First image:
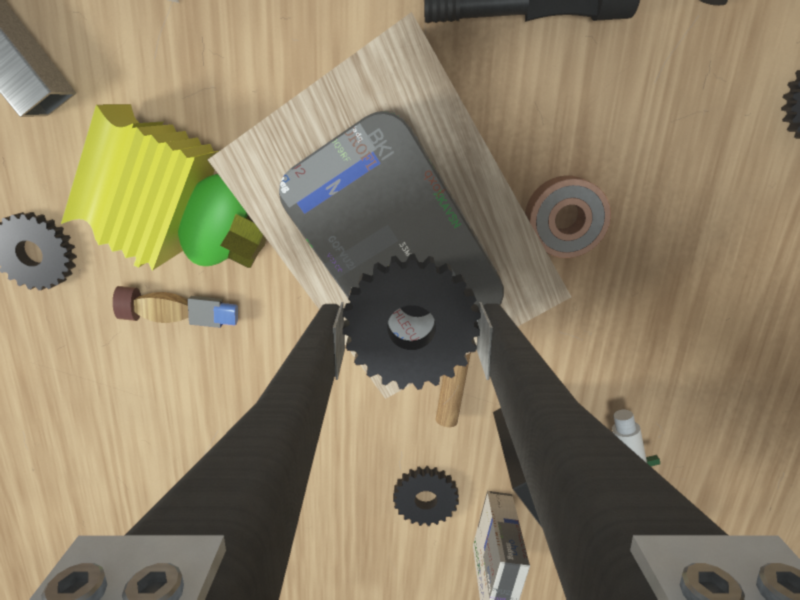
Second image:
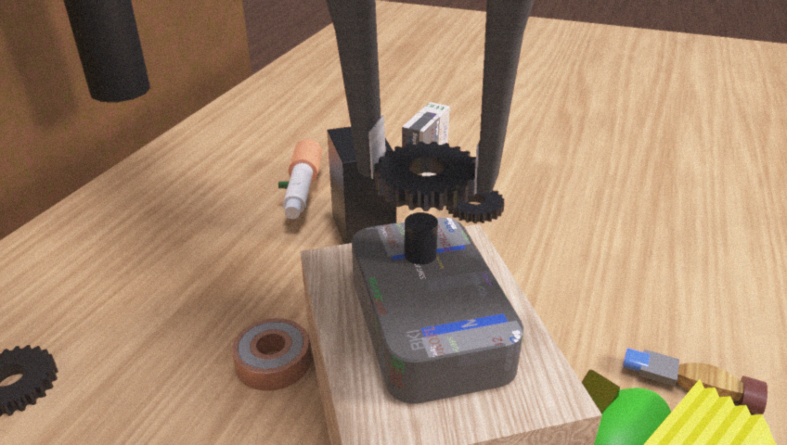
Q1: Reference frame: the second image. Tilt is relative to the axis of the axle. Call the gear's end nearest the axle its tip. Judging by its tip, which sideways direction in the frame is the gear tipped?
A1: Right
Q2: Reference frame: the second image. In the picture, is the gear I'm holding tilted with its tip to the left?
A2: No
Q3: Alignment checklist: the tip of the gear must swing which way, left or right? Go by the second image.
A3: left
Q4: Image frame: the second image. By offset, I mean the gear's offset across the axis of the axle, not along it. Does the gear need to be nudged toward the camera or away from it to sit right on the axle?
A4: Away from it
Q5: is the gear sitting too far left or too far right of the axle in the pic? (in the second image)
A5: too far right
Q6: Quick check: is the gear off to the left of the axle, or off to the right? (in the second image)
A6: It's off to the right.
